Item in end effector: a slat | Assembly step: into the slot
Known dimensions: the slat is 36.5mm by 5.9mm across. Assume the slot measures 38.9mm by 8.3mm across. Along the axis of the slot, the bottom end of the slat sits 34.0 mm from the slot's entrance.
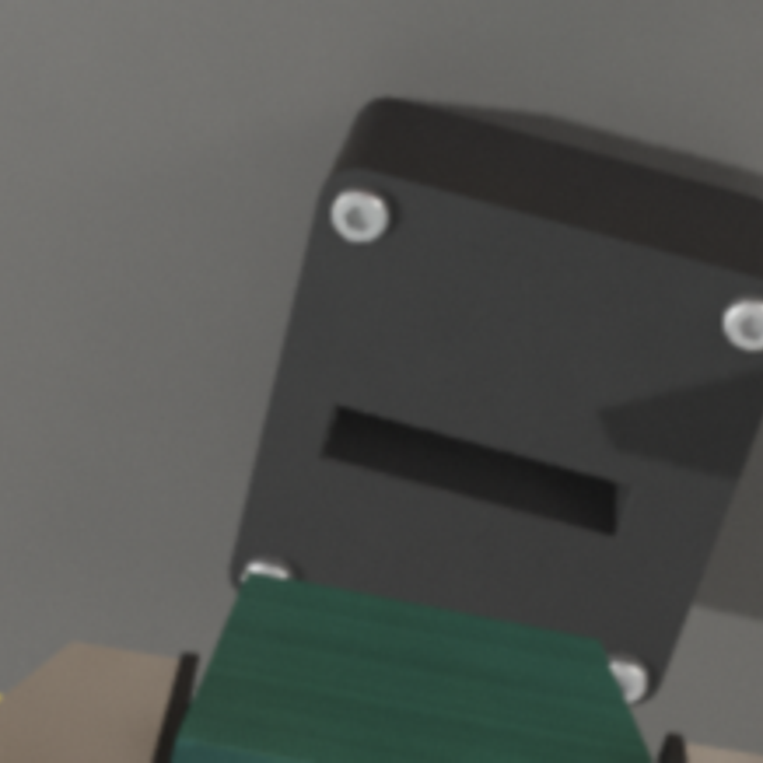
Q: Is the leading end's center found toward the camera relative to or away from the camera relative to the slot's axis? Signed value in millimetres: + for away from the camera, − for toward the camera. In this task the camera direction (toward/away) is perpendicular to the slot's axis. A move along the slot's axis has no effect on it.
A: -7.8
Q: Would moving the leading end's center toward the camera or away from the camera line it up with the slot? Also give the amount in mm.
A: Away, 7.8 mm
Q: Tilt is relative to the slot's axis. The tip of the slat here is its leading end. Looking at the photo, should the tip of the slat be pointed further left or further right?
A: It should be pointed further right.
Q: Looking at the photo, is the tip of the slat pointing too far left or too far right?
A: It's pointing too far left.
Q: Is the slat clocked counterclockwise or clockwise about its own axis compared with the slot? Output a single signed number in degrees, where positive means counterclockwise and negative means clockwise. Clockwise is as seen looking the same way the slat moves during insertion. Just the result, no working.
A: 3
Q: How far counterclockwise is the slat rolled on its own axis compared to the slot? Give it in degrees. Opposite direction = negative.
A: 3
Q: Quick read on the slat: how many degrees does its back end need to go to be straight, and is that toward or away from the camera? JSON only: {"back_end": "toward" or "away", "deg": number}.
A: {"back_end": "away", "deg": 30}
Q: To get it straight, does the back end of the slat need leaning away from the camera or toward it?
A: Away from the camera
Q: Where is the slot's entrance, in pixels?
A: (476, 473)
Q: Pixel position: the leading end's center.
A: (418, 635)
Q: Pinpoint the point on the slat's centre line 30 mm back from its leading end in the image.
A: (422, 754)
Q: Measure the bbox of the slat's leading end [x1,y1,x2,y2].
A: [233, 569, 599, 700]
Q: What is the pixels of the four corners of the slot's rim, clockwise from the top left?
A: (335, 406), (632, 488), (614, 539), (321, 458)
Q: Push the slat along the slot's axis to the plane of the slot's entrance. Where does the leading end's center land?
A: (461, 418)
